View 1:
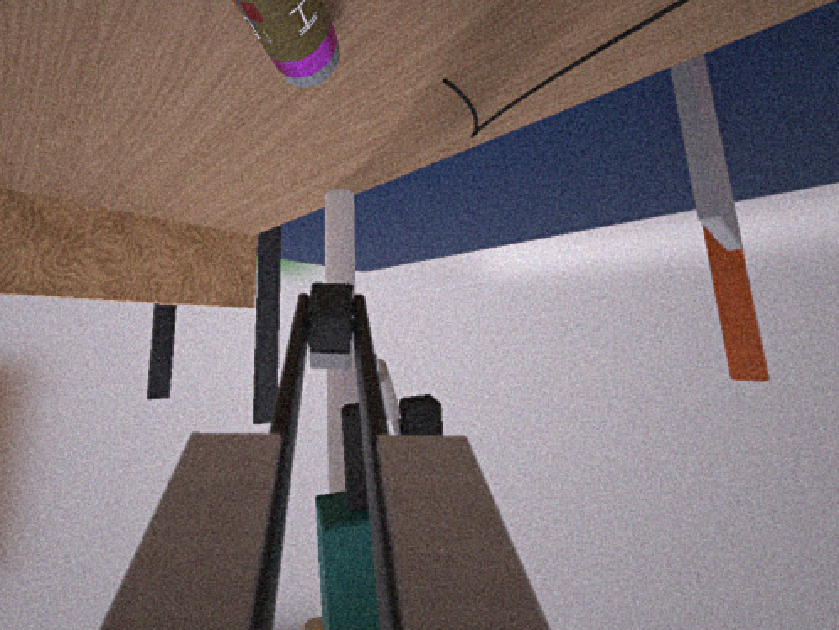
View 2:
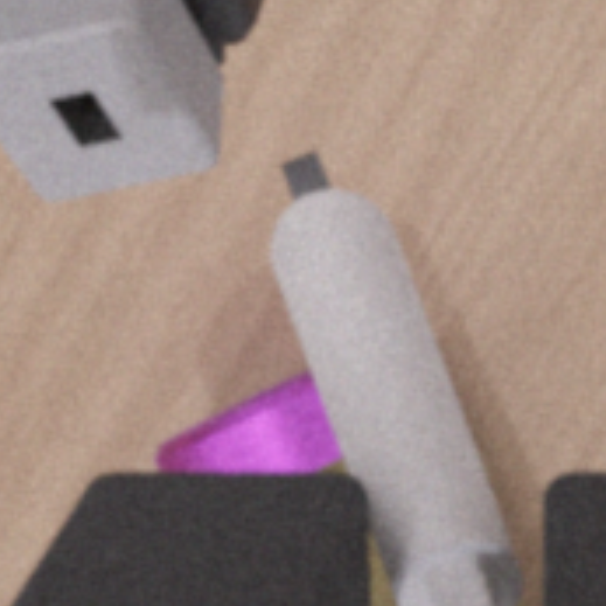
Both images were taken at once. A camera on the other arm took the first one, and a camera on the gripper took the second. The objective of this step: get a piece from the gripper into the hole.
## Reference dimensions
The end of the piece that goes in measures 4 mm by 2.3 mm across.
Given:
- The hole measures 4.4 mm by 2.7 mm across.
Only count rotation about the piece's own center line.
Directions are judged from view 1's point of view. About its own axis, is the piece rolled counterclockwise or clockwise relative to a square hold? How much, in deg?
11° clockwise

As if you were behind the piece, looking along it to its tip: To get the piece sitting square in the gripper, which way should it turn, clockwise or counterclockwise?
Clockwise

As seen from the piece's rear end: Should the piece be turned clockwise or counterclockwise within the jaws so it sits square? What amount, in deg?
11° clockwise
